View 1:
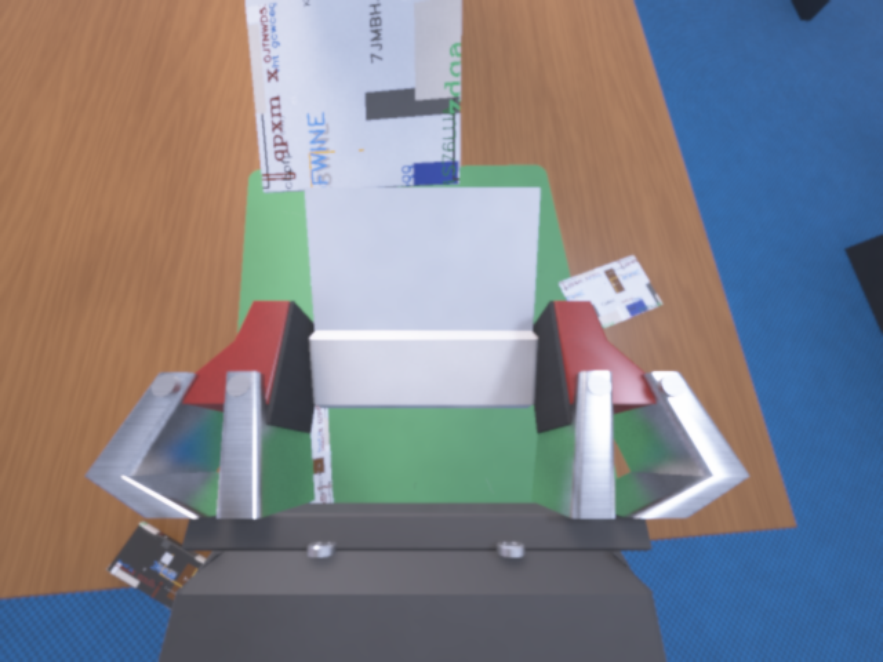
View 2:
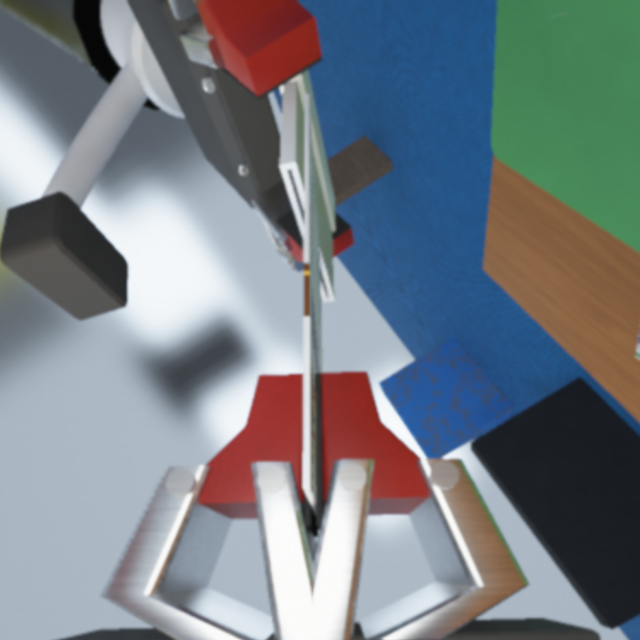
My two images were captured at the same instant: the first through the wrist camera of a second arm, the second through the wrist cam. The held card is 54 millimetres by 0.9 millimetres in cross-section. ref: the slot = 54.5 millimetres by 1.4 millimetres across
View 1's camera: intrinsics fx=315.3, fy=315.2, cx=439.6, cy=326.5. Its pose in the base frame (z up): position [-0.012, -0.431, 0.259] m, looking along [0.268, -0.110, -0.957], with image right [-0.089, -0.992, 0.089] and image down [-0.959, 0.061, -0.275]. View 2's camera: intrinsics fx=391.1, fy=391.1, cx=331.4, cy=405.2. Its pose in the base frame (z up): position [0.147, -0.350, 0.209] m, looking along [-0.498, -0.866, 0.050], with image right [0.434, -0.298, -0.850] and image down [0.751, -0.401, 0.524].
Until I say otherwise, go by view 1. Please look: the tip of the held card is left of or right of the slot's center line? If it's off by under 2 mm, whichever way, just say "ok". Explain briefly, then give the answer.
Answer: Tip at [357, 188], slot at [422, 190]
Gap along the axis ≈ 1.4 mm
Pushed straight in, it lands at [357, 194]
Its miss has a component of 65.8 px left
Scale that way ≈ 3.95 px/mm
Offset = 65.8 / 3.95 = 16.7 mm
Final answer: left
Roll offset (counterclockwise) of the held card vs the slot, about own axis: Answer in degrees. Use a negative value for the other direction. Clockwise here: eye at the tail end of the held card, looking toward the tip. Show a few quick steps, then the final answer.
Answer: Across its tip, its midline runs from [269, 192] to [453, 184]
Matched to the slot, that would run from [259, 188] to [454, 188]
So it's rolled about 9° clockwise
Final answer: -9
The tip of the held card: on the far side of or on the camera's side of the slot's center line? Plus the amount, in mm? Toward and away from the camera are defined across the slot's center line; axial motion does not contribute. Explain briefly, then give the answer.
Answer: View 1: tip at [357, 188], slot at [422, 190]
View 2: tip at [314, 201], slot at [312, 246]
Let g be the gap along the axis, d the offset away from view 1's camera, and s the offset to the right in view 1
s ≈ -16.6 mm
In view 1 it looks 0.1 mm out along the axis: 0.97 g - 0.23 d - 0.02 s = 0.1
In view 2 it looks 0.6 mm across the axis (right is positive): 0.93 d + 0.37 s = 0.6
Solving: g = 1.5 mm, d = 7.2 mm
Final answer: far side, 7.2 mm
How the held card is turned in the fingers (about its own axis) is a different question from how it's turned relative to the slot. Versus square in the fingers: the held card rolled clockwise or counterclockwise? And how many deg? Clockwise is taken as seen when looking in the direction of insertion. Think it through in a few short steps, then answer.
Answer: Across its tip, its midline runs from [269, 192] to [453, 184]
Square in the fingers, that would run from [269, 192] to [453, 184]
So it's rolled about 0°
Final answer: 0 deg
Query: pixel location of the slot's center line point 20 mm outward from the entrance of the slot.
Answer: [422, 100]
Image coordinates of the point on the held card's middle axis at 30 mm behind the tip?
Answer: [351, 59]
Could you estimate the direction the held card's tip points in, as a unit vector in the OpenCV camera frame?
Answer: [0.00, 0.98, 0.18]
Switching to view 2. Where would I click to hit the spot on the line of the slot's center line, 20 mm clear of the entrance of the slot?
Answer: [312, 296]
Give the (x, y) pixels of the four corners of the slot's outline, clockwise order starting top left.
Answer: [287, 172], [292, 171], [329, 297], [326, 297]
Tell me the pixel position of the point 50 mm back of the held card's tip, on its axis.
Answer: [316, 355]
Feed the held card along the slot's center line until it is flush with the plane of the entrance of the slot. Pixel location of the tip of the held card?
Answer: [314, 197]
